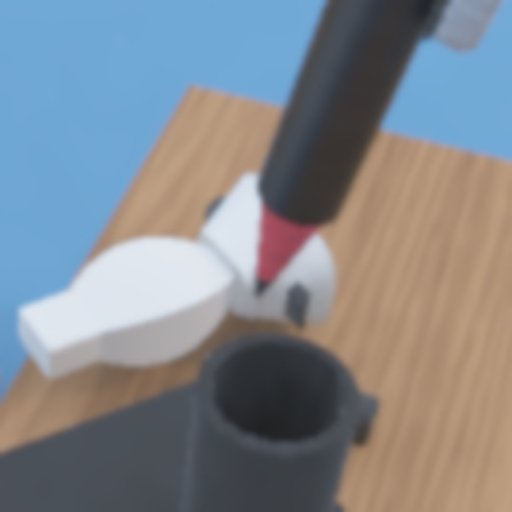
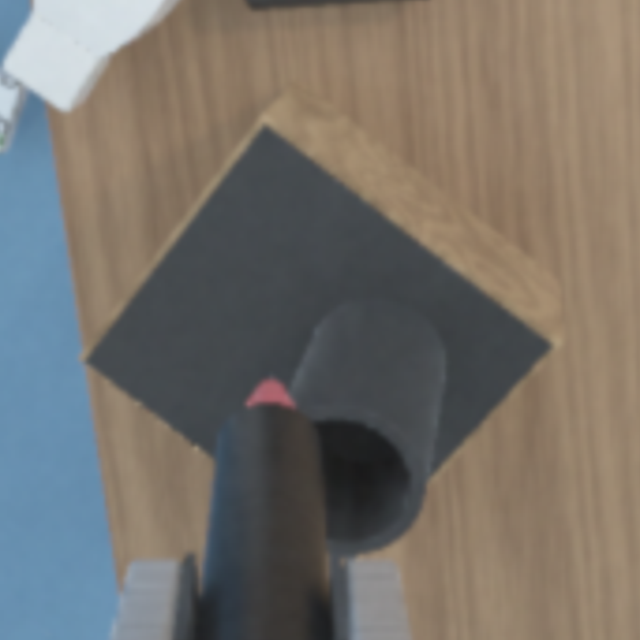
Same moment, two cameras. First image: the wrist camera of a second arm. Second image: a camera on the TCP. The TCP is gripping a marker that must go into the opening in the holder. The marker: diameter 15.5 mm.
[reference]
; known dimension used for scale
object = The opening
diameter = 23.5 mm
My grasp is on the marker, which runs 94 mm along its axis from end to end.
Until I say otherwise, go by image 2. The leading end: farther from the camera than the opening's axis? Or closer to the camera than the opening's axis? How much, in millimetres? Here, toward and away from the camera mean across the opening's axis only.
Closer, 14.3 mm

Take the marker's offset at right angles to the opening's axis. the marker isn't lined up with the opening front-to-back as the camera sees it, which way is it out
forward, toward the camera

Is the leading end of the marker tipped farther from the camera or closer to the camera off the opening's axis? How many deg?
Farther, 3°

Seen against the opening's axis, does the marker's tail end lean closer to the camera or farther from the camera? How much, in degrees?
Closer, 3°

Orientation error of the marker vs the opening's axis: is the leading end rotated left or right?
Left

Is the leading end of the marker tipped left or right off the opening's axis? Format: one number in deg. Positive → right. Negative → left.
-10

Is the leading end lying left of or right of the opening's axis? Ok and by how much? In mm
Left, 17.3 mm

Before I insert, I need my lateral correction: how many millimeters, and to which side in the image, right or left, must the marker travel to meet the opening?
17.3 mm, right
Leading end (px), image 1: (257, 295)
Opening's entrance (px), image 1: (277, 389)
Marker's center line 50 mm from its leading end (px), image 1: (346, 82)
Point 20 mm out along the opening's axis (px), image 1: (292, 306)
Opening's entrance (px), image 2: (341, 482)
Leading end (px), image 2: (271, 378)
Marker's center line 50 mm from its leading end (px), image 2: (266, 534)
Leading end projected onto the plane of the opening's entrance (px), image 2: (272, 375)
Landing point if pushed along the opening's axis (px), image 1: (256, 300)

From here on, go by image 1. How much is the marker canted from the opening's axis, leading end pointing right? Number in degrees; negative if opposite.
-10

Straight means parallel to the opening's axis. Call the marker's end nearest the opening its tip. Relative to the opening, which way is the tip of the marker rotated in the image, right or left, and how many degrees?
Left, 10 degrees
